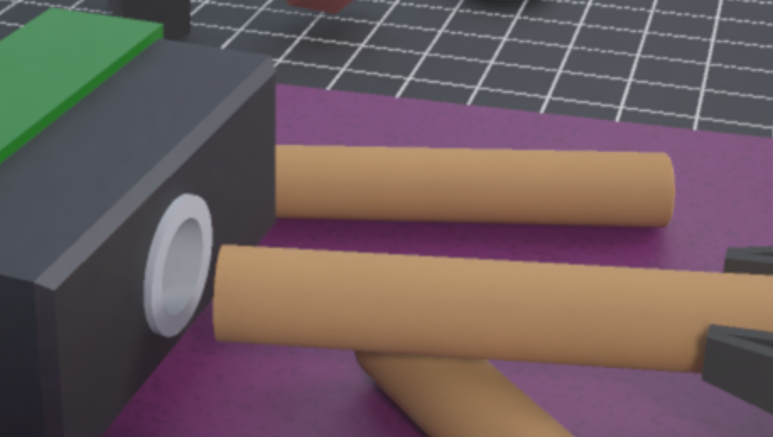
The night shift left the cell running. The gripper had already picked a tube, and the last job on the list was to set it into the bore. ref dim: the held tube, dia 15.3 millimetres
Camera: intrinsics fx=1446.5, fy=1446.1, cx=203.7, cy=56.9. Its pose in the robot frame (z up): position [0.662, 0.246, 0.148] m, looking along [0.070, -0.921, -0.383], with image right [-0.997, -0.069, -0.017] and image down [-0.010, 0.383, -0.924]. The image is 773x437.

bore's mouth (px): x=183, y=265
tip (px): x=220, y=293
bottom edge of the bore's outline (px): x=172, y=314
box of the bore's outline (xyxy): [161, 217, 202, 314]
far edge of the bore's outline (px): x=200, y=270
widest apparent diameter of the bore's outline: 98 px
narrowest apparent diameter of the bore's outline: 36 px
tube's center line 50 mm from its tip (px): x=540, y=312
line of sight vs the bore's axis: 68°
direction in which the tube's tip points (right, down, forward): [-0.99, -0.03, 0.16]
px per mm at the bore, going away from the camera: 2.3
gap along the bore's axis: 7 mm
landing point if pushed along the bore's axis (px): x=183, y=284
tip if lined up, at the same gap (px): x=220, y=274
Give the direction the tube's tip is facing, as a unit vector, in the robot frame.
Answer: [1.00, -0.09, -0.01]
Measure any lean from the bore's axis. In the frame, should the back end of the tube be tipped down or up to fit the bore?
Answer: down
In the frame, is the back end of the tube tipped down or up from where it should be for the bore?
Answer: up
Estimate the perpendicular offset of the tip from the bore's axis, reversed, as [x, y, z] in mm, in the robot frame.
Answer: [0.0, 0.0, 3.5]
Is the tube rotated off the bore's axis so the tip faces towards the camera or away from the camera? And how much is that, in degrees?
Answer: towards, 12°
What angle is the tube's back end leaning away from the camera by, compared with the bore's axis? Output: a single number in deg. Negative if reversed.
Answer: 12
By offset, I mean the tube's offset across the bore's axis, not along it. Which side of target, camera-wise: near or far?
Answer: Far.
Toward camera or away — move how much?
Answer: 2 mm toward the camera.
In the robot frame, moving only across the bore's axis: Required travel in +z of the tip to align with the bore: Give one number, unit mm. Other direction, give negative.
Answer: 4
